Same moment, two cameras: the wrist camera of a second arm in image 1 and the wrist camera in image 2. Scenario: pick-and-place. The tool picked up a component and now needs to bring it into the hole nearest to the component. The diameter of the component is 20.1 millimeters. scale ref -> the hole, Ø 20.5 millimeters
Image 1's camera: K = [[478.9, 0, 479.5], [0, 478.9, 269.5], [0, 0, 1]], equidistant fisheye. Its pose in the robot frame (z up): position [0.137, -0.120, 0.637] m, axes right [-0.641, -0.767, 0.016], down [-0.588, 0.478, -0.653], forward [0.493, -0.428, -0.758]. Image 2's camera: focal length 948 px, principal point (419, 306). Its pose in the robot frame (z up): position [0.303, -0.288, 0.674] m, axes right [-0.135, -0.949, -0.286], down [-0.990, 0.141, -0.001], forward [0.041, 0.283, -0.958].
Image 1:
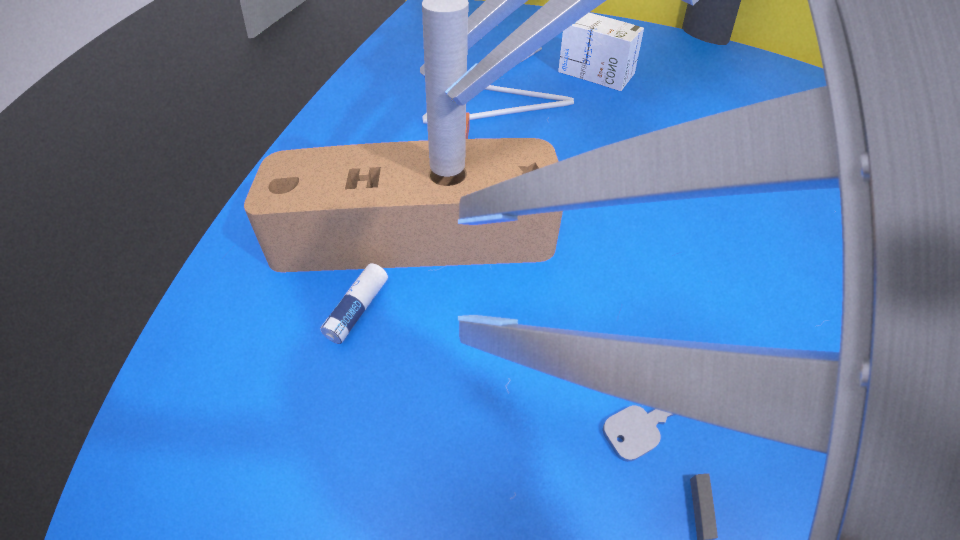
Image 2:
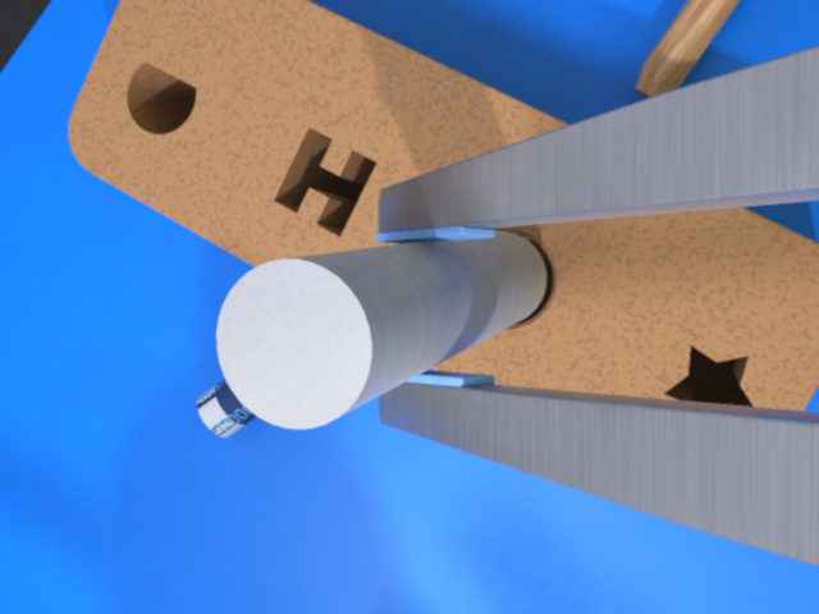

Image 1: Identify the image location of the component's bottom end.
(447, 164)
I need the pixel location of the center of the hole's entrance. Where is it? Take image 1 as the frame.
(447, 173)
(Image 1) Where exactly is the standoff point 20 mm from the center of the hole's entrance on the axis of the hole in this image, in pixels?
(446, 145)
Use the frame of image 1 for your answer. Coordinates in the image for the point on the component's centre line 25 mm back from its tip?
(446, 129)
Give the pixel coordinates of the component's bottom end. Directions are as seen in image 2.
(500, 278)
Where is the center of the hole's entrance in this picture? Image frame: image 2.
(506, 279)
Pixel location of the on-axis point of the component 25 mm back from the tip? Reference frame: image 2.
(467, 288)
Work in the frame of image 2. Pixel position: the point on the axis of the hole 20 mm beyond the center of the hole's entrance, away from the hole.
(487, 276)
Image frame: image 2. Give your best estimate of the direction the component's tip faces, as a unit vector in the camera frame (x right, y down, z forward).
[0.33, -0.11, 0.94]
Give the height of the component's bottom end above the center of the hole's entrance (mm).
7.0
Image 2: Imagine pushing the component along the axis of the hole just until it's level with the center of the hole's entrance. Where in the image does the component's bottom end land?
(506, 279)
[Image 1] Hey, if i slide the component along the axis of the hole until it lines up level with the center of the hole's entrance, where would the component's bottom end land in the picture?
(447, 173)
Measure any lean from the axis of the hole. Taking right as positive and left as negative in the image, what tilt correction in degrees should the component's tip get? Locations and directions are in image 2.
-3°
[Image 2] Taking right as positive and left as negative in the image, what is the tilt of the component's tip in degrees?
3°
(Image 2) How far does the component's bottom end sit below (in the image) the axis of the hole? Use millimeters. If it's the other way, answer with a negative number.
0.0
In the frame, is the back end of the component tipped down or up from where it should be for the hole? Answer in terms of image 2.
down
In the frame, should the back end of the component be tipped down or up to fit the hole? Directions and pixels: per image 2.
up
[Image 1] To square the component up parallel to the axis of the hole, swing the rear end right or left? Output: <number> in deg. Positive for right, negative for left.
-1
